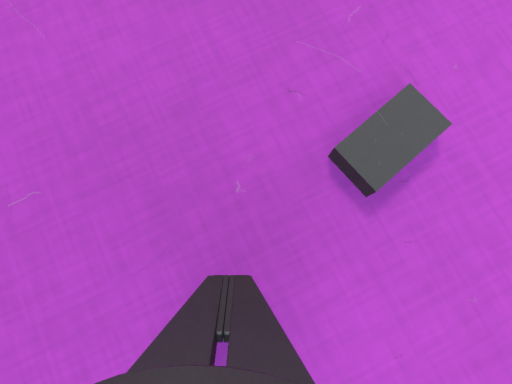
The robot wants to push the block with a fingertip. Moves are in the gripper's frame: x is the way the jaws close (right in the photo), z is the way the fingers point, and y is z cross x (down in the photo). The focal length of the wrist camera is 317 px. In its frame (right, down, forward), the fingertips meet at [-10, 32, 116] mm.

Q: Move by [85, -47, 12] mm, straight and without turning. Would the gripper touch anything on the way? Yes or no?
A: No

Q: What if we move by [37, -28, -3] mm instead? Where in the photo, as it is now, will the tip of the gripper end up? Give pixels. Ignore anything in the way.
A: [340, 215]
